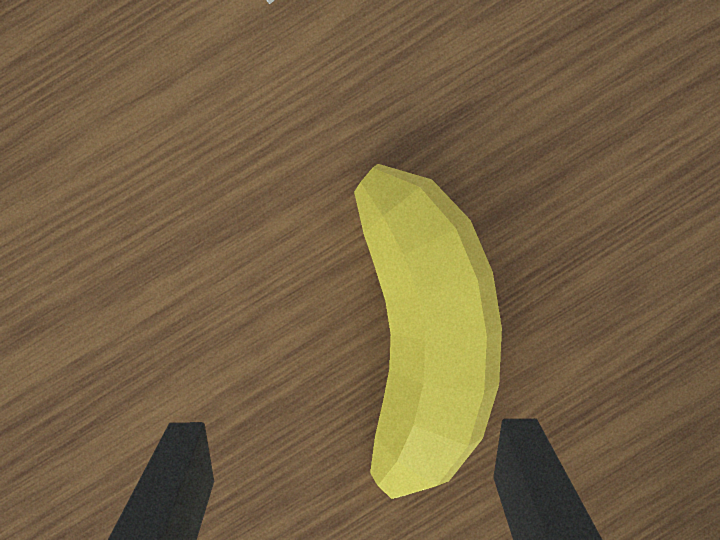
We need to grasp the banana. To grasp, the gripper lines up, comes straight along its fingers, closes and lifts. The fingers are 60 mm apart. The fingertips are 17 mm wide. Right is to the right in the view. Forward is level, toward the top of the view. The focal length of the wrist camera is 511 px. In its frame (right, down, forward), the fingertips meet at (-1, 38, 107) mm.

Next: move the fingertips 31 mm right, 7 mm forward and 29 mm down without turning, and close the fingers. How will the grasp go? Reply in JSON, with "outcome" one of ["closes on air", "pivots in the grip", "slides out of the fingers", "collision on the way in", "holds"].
{"outcome": "closes on air"}
